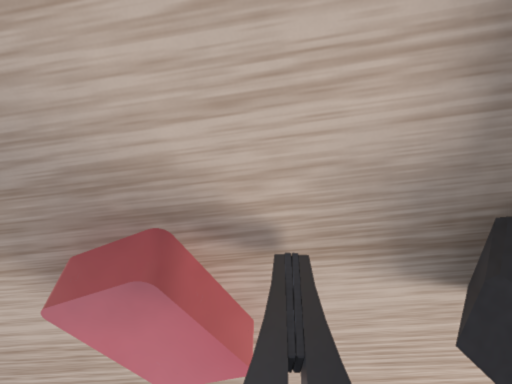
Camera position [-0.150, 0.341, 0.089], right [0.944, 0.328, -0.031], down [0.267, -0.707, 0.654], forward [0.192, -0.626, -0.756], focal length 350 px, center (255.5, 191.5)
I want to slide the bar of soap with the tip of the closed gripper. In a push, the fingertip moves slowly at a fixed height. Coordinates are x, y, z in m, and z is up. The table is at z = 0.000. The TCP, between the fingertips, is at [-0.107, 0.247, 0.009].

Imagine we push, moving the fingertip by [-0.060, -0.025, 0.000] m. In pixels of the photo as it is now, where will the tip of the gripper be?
[116, 264]

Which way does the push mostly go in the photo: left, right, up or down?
left

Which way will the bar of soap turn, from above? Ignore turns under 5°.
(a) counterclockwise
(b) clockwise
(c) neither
a
